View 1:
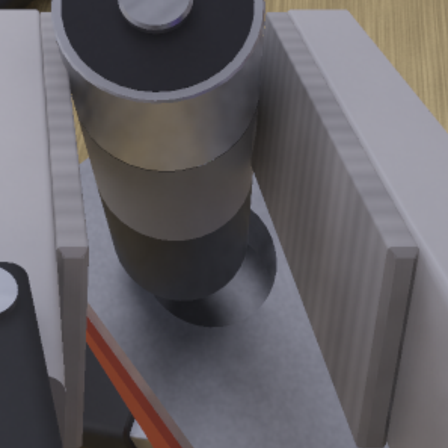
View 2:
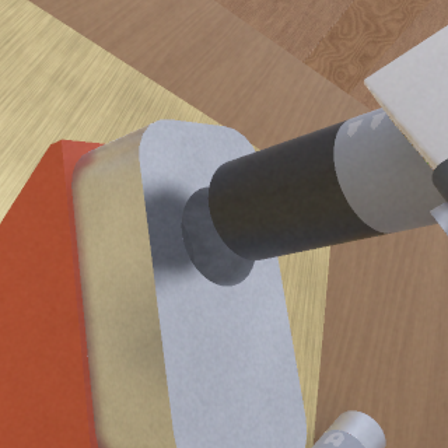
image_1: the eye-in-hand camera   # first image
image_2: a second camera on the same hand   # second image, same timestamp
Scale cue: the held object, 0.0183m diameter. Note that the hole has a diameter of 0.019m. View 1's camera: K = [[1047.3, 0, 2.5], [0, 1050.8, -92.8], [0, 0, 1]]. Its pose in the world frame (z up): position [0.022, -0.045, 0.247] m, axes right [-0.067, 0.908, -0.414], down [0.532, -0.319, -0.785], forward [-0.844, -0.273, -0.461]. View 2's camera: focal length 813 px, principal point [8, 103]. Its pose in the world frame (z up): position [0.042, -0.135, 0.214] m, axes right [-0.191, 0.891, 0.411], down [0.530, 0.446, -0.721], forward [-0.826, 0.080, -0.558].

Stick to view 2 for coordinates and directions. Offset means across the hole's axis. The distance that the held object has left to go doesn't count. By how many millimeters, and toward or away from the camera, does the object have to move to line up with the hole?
1.8 mm away from the camera.

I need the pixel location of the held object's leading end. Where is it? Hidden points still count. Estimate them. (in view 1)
[179, 231]

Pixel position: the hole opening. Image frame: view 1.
[208, 257]

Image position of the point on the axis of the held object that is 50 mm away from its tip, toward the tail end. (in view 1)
[163, 76]

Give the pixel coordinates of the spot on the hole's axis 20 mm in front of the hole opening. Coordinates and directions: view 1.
[206, 212]

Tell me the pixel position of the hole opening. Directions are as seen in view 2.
[219, 235]

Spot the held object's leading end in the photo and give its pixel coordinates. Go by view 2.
[244, 210]

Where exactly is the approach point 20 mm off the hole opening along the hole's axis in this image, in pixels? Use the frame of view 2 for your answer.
[303, 214]

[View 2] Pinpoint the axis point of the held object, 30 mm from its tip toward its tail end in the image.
[392, 169]

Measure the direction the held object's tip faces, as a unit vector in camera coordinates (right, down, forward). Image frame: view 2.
[-0.50, 0.31, 0.81]

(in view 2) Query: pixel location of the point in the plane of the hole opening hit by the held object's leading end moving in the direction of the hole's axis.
[207, 220]

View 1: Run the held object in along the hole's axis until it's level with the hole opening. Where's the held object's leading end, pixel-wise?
[181, 251]
